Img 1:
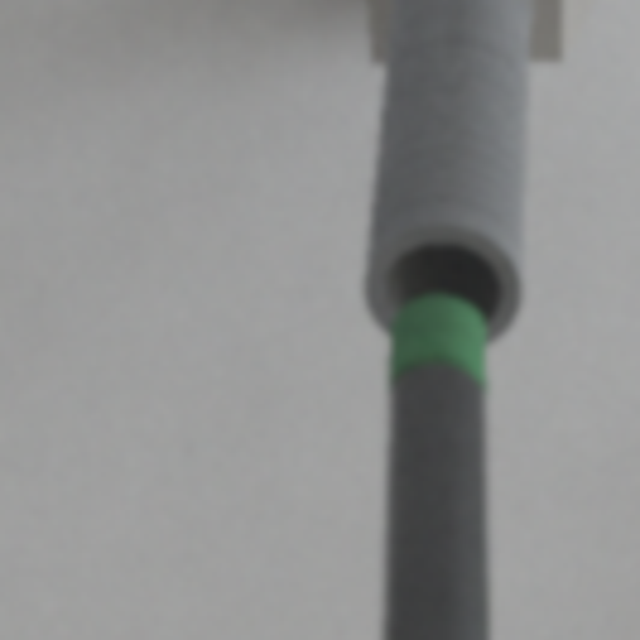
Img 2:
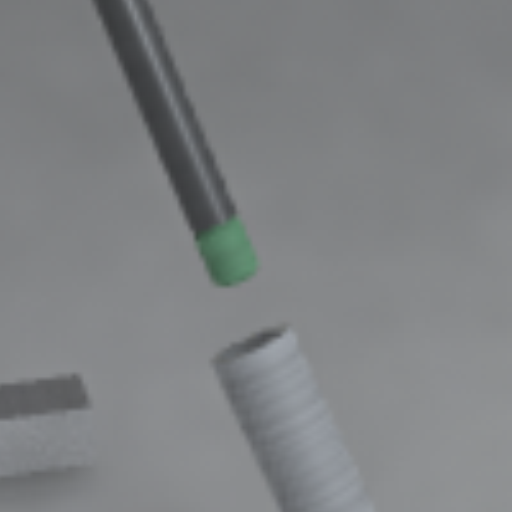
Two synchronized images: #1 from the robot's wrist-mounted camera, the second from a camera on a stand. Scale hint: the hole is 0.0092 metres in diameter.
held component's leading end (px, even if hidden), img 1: (437, 328)
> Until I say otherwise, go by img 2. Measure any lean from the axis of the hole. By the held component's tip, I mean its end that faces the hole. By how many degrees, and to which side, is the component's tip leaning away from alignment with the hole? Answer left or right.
2 degrees, left
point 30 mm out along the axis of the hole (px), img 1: (426, 552)
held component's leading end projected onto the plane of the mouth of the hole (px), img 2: (264, 335)
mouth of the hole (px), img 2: (250, 344)
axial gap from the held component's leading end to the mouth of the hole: 9 mm
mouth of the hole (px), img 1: (443, 292)
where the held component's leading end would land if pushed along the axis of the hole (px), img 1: (442, 257)
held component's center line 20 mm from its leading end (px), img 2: (184, 151)
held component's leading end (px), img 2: (238, 279)
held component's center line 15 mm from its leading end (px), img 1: (437, 458)
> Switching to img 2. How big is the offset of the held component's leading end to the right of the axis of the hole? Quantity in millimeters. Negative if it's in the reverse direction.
2
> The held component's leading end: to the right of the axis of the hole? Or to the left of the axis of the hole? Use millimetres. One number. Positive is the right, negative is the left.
2
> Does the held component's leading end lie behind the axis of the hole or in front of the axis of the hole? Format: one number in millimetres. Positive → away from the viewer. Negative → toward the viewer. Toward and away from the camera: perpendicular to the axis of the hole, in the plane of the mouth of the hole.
2
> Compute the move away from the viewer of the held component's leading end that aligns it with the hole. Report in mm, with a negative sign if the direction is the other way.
-2
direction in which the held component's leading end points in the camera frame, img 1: [0.00, -0.73, 0.68]
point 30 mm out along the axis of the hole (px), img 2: (161, 154)
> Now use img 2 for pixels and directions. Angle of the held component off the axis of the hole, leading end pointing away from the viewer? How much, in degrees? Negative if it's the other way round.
1
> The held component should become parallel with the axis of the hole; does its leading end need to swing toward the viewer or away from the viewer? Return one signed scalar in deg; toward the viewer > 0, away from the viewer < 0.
1
